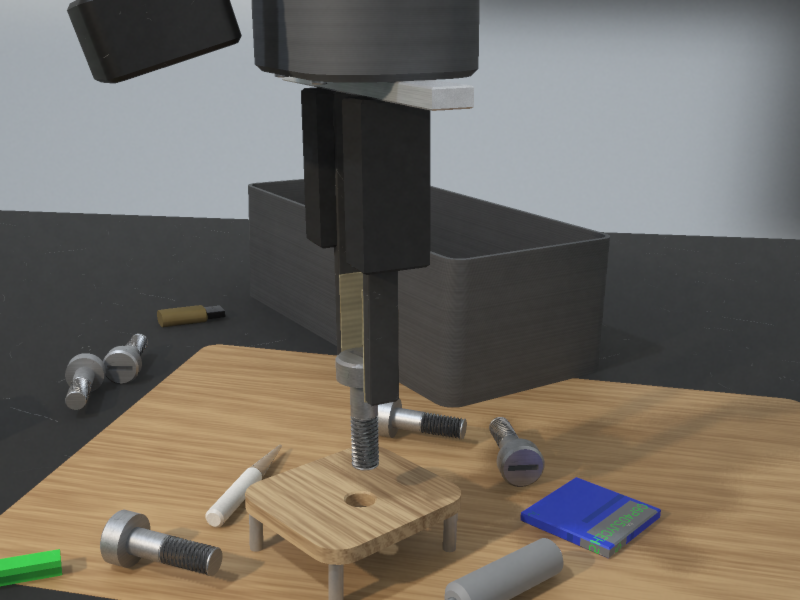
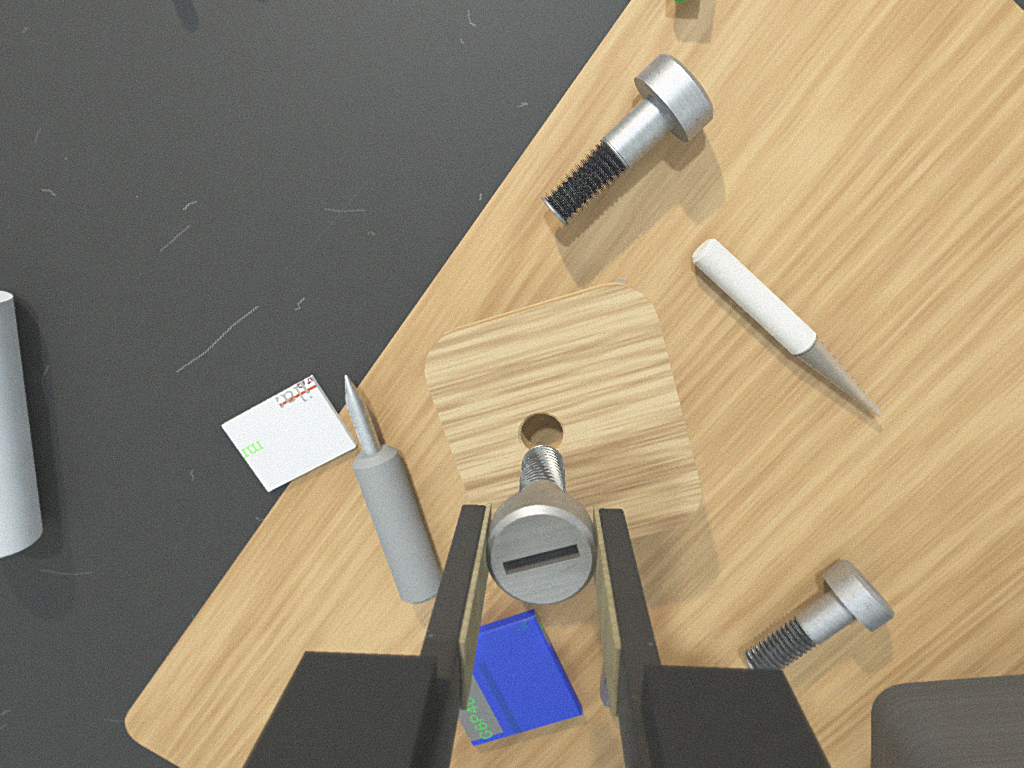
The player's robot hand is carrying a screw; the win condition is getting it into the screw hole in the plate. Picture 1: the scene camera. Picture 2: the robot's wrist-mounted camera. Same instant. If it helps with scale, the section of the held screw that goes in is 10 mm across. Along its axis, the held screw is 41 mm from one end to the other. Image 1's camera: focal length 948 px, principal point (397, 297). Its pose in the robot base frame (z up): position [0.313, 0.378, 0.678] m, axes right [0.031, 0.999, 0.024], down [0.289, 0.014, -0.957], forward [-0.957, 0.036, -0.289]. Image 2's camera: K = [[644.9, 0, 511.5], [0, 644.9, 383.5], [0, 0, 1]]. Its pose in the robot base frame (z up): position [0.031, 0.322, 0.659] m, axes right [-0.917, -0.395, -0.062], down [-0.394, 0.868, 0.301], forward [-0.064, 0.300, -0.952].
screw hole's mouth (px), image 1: (360, 498)
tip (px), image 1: (365, 464)
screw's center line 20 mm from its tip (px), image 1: (364, 412)
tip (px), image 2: (542, 464)
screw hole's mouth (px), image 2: (541, 434)
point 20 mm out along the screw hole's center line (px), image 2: (540, 469)
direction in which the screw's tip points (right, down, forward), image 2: [0.05, -0.27, 0.96]
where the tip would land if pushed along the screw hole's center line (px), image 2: (543, 442)
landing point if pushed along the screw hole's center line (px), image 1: (364, 497)
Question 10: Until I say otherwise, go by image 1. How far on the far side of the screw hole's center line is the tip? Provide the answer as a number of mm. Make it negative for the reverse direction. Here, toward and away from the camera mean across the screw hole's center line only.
1.3
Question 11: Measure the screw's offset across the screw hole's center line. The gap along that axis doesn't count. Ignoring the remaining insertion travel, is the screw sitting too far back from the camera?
Yes.
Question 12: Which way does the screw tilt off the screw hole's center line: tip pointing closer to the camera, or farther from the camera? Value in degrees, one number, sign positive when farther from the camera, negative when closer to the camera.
0
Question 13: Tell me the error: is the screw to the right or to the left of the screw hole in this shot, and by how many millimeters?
To the right, 1.6 millimeters
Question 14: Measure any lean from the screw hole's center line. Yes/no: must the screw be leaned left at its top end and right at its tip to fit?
no
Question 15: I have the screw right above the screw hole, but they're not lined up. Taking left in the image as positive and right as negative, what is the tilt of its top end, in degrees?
2°
